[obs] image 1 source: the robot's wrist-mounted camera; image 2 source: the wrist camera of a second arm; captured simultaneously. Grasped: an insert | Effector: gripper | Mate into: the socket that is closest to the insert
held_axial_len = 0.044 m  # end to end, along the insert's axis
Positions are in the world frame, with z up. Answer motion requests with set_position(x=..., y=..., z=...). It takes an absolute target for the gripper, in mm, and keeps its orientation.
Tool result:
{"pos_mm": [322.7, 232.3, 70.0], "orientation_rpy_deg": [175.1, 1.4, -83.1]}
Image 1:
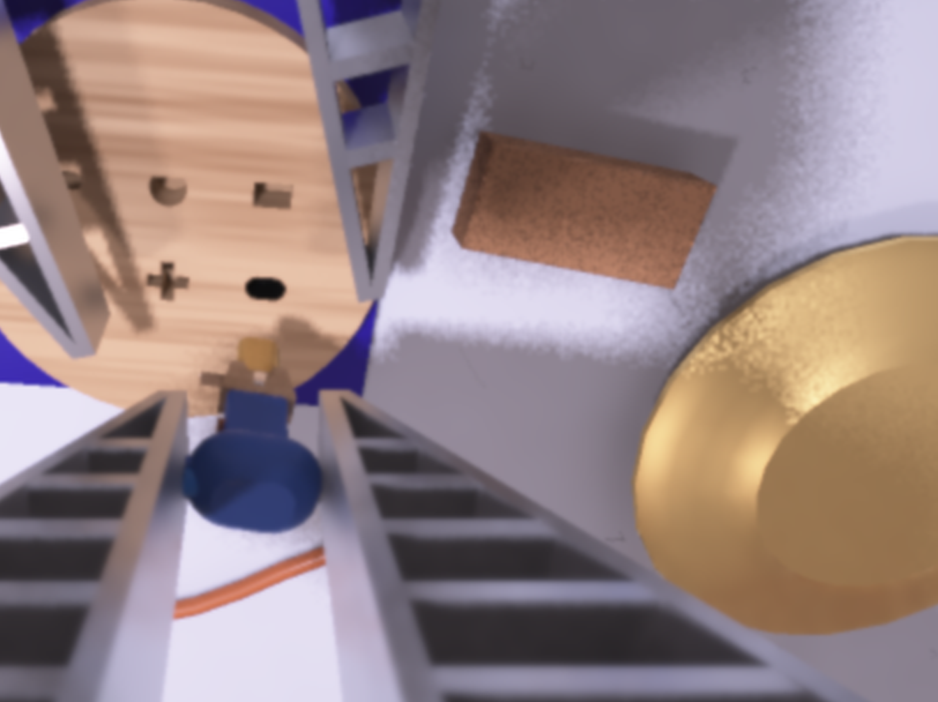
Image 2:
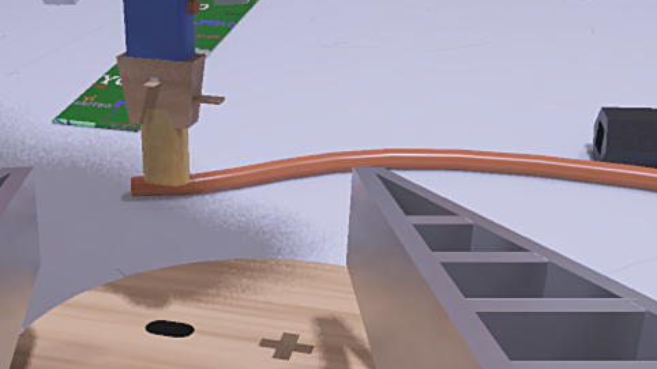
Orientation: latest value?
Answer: [175.1, 1.4, -83.1]
